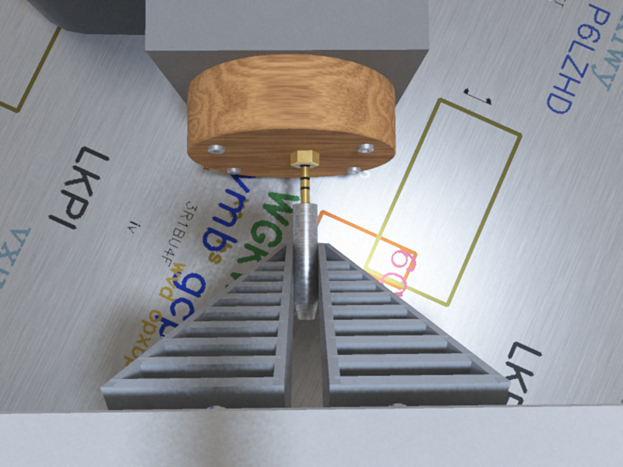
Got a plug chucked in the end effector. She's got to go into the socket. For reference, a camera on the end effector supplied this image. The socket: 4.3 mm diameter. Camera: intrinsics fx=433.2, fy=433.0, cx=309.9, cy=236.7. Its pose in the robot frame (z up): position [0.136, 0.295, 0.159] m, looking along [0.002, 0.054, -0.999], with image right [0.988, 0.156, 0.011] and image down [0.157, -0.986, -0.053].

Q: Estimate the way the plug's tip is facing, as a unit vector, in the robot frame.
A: [-0.17, 0.99, 0.00]

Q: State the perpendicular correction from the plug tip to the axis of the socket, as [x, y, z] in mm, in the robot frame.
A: [0.0, 0.0, 0.1]

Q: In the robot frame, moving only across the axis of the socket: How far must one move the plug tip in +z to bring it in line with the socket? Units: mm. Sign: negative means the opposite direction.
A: +0.1

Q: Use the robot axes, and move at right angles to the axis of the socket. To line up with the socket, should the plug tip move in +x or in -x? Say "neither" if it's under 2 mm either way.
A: neither

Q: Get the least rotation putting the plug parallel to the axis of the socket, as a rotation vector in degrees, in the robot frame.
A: [0, 0, 0]

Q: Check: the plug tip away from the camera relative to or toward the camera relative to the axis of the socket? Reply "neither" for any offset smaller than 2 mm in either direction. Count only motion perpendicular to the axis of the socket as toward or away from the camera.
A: neither

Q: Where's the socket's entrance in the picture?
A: (304, 165)

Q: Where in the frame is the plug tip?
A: (304, 166)

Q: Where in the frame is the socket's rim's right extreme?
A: (310, 165)

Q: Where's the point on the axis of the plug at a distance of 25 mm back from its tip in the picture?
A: (305, 235)

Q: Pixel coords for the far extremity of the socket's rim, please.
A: (304, 166)

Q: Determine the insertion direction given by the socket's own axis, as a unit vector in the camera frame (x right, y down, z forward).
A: [-0.01, -1.00, 0.05]

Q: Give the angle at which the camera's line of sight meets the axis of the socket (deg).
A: 78

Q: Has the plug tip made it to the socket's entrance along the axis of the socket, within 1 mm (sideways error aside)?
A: yes

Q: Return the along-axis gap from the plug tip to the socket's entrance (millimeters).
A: 0.2

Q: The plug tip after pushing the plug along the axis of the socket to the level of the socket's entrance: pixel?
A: (304, 165)

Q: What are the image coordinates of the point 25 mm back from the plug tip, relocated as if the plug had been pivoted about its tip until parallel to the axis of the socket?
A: (305, 235)
